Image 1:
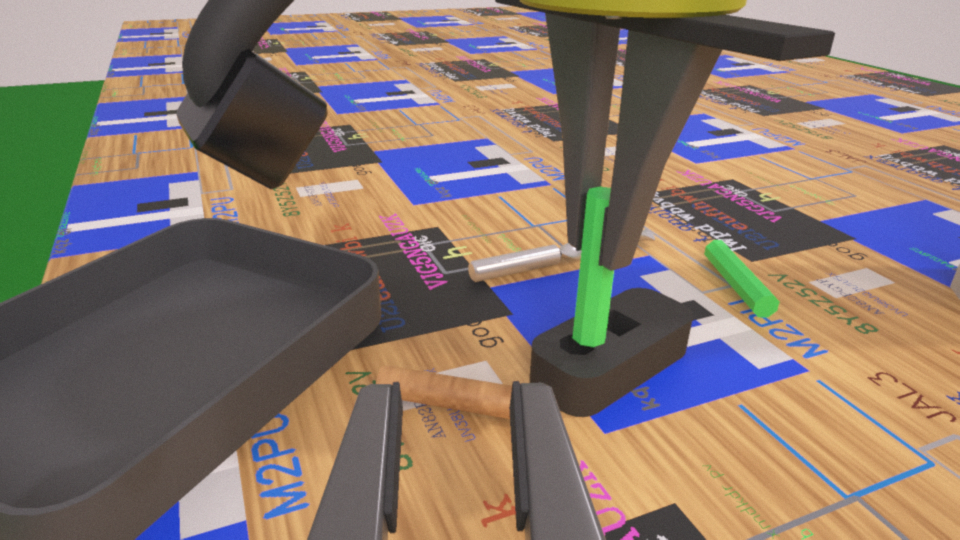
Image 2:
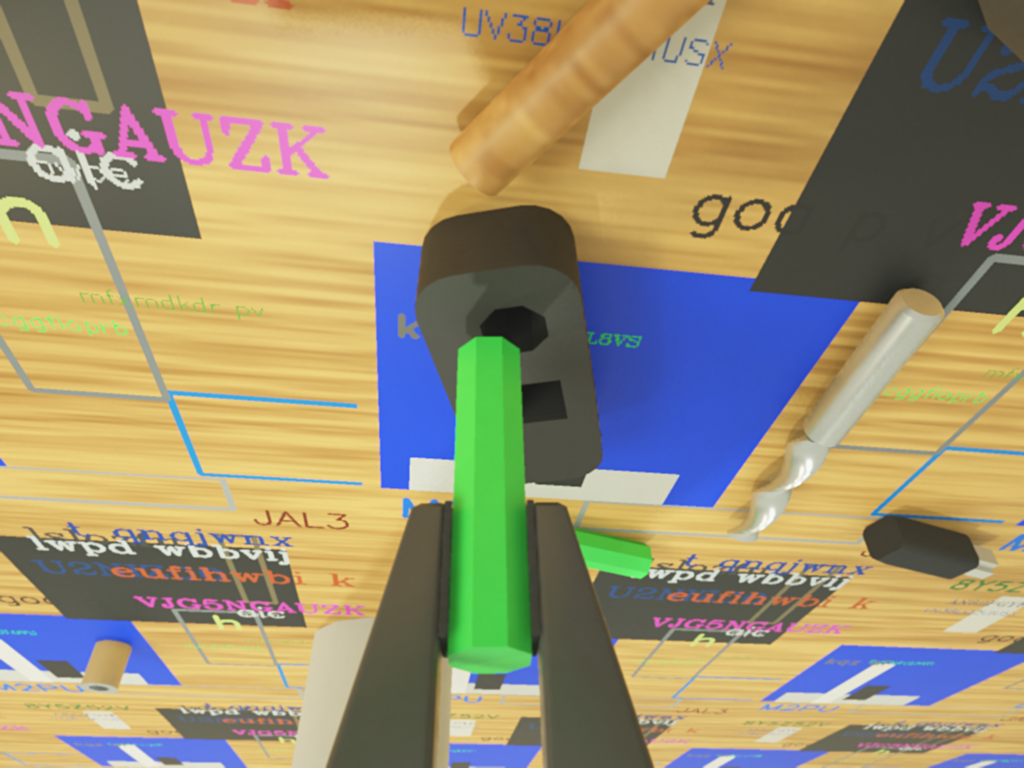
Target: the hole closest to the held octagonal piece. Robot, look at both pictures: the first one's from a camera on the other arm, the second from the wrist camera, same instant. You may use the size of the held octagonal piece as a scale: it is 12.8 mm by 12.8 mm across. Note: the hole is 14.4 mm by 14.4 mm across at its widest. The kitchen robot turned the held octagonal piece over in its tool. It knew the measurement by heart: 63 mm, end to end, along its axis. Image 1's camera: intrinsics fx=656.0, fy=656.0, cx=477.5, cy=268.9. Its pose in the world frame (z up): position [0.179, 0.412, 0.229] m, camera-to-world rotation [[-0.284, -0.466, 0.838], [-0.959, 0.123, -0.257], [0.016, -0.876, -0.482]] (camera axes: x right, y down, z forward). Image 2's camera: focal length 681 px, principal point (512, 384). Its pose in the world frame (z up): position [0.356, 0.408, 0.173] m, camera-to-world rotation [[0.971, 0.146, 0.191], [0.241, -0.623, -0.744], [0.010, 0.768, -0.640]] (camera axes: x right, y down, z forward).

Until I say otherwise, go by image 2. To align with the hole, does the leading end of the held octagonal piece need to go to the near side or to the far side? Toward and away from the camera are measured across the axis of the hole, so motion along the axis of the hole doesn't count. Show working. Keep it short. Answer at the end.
Image 2: leading end at (489, 357), hole at (514, 330)
Image 1: leading end at (589, 337), hole at (576, 344)
Let g be the gap along the axis, d the offset away from image 2's camera, and s the offset to the right in image 2
s ≈ -5.5 mm
In image 2 it looks 5.6 mm out along the axis: 0.72 g + 0.7 d + 0.02 s = 5.6
In image 1 it looks 4.6 mm across the axis (right is positive): 0.76 d - 0.65 s = 4.6
Solving: g = 6.6 mm, d = 1.3 mm
Answer: Near side
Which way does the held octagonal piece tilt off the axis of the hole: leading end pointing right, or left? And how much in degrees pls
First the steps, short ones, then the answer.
Leading end at (489, 357)
50 mm back along its center line: (489, 581)
If it were straight, that would be at (485, 580)
The difference has a component of 3.9 px right
At about 5.99 px/mm, that's 3.9 / 5.99 = 0.7 mm
Its back end leans asin(0.7 / 50) = 1° that way, so its leading end points left
Answer: Left, 1°
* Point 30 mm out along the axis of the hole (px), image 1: (583, 282)
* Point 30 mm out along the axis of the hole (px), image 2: (516, 443)
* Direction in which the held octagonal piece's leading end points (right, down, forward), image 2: [-0.02, -0.77, 0.63]
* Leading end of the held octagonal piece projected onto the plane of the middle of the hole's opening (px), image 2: (489, 335)
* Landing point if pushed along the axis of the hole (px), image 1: (587, 350)
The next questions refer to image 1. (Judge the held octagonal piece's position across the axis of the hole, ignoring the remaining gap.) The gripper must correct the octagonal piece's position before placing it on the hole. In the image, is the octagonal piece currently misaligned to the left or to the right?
To the right
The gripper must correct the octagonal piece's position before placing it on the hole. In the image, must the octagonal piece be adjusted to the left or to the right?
To the left
